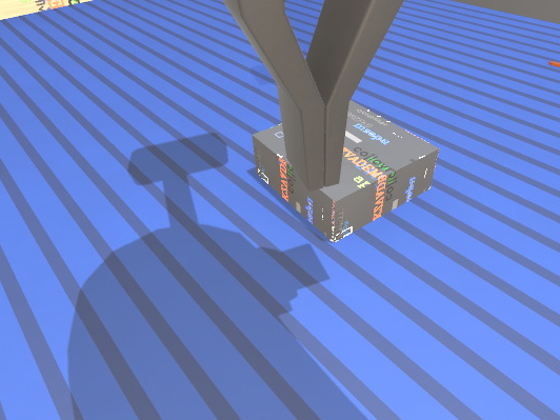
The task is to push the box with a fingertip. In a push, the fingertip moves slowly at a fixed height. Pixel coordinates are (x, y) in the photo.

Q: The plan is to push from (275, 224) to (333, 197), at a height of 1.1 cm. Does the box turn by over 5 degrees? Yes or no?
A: Yes
